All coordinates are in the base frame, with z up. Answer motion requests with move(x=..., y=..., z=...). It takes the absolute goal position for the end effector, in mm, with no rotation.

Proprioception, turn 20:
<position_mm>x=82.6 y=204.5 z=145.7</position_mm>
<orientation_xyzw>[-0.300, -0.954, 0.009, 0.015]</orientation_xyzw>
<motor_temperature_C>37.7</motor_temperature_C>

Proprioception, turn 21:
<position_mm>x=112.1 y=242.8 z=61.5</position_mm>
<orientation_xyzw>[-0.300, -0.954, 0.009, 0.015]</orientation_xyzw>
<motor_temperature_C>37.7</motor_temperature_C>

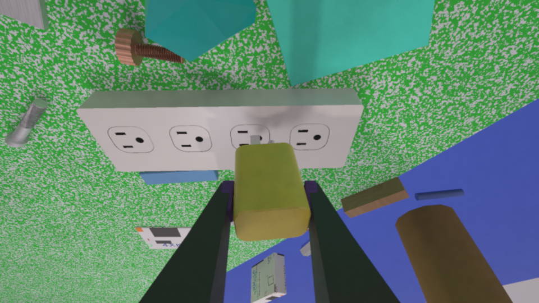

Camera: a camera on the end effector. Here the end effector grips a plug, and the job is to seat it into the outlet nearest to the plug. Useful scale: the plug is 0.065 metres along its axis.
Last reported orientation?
[-0.300, -0.954, 0.009, 0.015]

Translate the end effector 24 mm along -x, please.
move(x=88.1, y=242.8, z=61.5)

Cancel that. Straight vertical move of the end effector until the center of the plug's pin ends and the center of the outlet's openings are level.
move(x=112.1, y=242.8, z=51.7)
